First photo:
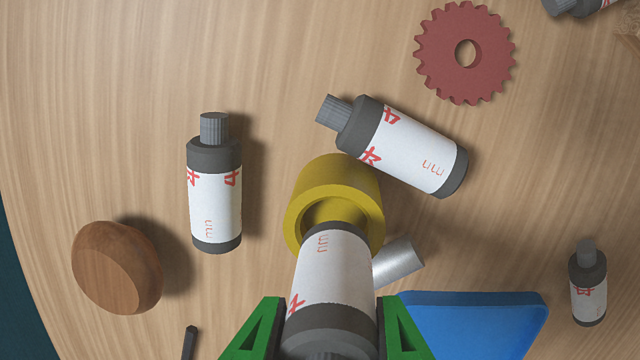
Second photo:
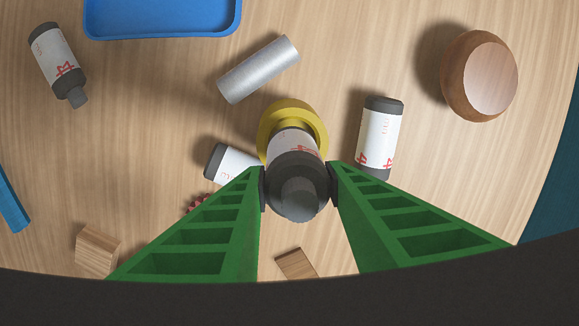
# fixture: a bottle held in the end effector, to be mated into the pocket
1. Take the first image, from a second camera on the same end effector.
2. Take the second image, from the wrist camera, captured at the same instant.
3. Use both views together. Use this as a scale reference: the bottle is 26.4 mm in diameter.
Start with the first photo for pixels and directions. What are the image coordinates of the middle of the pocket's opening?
(334, 231)

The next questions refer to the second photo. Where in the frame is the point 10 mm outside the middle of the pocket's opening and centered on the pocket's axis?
(293, 148)

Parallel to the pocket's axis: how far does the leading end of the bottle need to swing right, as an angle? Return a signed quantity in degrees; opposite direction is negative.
0

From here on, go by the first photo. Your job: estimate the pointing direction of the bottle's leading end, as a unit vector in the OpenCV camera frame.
[0.07, -0.40, 0.91]

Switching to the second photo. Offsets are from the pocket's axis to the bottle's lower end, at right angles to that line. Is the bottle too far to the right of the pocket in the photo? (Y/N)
N

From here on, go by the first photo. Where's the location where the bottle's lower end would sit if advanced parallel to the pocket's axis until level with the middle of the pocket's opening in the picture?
(336, 232)

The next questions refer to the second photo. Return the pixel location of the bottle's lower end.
(291, 148)

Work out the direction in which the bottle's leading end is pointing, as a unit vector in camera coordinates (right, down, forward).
[-0.03, -0.35, 0.94]

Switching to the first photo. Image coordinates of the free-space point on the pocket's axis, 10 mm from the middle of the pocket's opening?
(333, 245)

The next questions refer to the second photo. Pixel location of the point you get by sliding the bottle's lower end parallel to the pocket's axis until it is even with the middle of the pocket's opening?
(290, 143)

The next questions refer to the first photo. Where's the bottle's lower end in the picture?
(335, 247)

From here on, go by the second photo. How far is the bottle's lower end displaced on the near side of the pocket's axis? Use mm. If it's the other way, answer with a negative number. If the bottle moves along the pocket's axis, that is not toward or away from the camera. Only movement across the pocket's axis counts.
0

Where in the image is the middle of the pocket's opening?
(292, 143)
